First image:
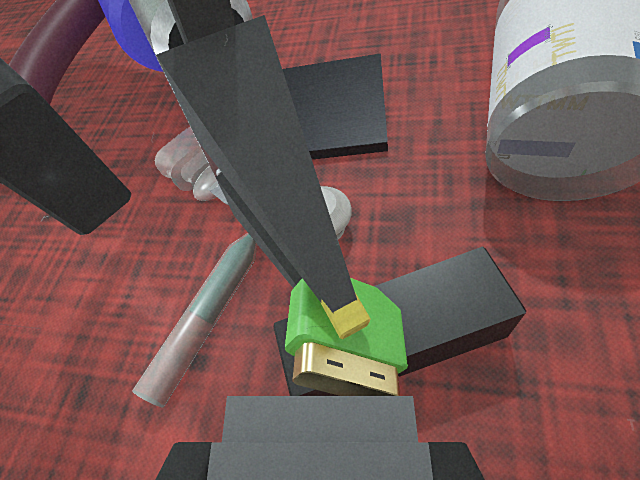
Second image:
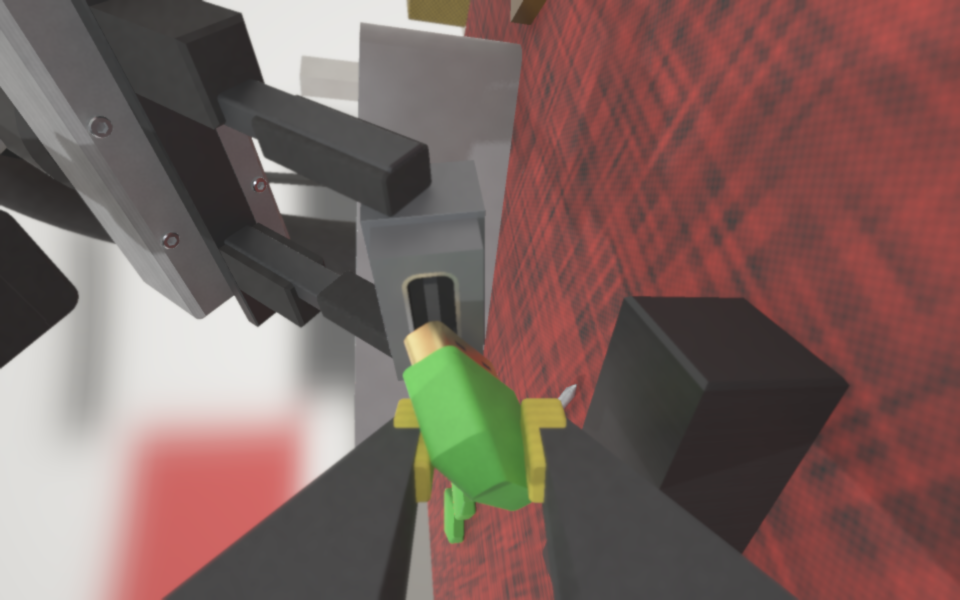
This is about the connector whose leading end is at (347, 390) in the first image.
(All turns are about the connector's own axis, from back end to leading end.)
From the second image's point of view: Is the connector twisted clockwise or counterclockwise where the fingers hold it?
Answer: Counterclockwise

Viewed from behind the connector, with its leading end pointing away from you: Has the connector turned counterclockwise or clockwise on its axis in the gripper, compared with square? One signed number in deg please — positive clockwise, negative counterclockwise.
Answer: -27.5

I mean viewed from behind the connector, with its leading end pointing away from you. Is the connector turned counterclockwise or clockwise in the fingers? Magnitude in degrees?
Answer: Counterclockwise, 27.5°

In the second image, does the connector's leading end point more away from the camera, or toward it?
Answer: Away
